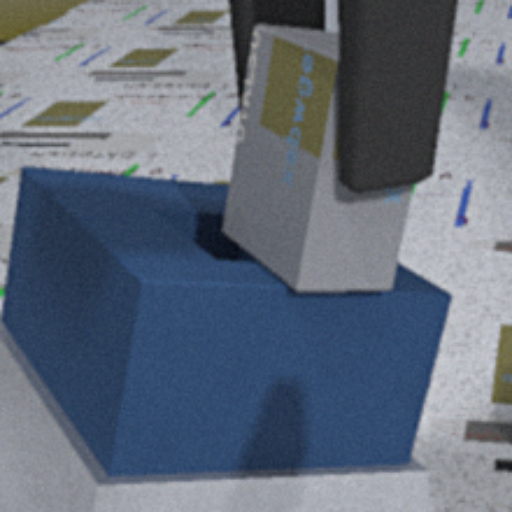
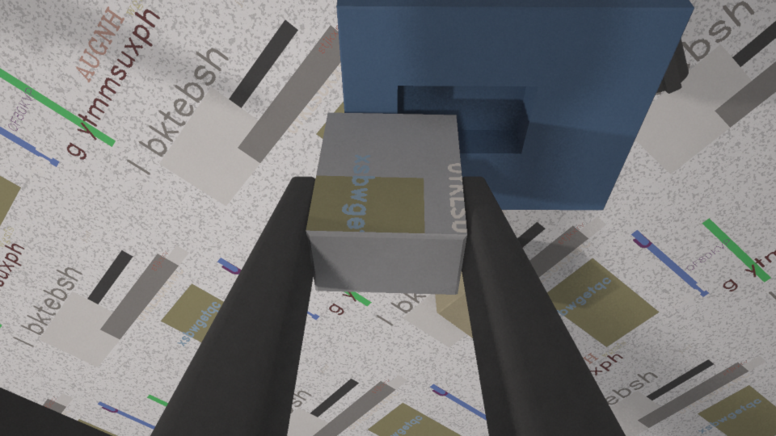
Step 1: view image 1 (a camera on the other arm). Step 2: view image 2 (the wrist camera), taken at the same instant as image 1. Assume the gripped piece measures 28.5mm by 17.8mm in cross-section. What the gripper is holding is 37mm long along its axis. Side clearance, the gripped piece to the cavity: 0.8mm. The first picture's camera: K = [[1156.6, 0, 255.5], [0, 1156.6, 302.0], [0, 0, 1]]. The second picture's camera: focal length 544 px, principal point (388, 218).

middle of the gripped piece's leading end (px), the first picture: (303, 262)
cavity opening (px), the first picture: (231, 236)
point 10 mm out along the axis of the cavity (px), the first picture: (241, 182)
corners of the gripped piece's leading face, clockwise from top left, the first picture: (226, 235), (307, 236), (385, 291), (297, 292)
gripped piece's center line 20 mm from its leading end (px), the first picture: (324, 147)
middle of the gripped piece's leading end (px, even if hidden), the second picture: (391, 143)
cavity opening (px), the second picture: (463, 121)
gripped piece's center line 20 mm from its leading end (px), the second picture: (389, 203)
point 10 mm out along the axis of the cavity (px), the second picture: (466, 151)
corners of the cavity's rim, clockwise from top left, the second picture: (397, 85), (538, 86), (521, 153), (396, 152)
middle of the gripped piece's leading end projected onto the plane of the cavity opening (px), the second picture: (391, 141)
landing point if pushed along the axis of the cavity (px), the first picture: (302, 267)
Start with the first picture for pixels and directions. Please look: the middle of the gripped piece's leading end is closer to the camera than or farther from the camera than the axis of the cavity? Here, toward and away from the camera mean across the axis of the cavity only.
closer
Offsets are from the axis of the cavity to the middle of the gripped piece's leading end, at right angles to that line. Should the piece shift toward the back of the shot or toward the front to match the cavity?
Toward the back
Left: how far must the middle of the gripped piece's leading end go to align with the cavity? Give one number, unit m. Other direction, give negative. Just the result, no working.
+0.013
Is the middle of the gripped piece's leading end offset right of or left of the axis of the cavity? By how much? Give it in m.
0.013 m right
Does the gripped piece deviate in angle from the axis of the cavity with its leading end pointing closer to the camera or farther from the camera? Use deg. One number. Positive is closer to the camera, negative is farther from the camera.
-2.6
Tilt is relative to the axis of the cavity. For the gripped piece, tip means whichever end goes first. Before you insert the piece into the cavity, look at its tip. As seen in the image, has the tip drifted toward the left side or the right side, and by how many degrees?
The right side, 1.9 degrees
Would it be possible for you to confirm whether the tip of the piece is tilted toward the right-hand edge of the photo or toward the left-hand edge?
It is tilted toward the right-hand edge.
